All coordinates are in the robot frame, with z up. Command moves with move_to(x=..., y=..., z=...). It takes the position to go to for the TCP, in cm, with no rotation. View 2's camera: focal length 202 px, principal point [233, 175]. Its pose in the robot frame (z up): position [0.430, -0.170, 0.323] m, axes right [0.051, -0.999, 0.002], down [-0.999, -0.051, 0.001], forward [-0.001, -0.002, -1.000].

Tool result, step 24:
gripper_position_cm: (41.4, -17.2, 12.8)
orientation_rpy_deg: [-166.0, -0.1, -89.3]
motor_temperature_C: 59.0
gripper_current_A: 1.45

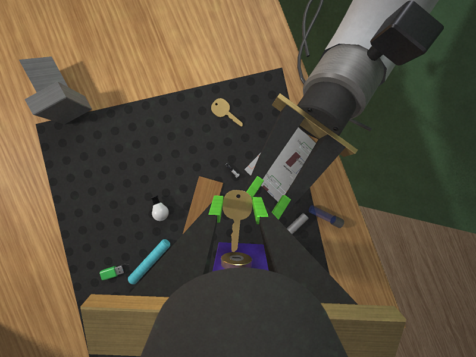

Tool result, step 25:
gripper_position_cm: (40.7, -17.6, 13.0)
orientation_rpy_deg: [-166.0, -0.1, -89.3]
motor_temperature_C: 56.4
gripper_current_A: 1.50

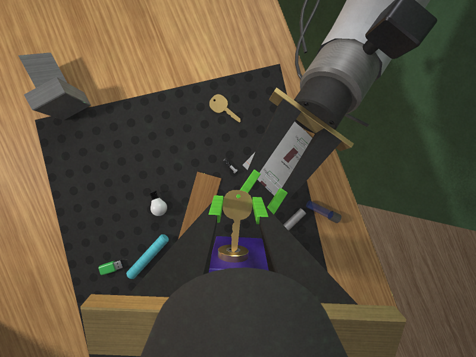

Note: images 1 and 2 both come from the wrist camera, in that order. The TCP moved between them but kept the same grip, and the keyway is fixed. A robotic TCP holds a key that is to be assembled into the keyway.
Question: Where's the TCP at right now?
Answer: (40.7, -17.6, 13.0)
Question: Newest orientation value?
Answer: [-166.0, -0.1, -89.3]
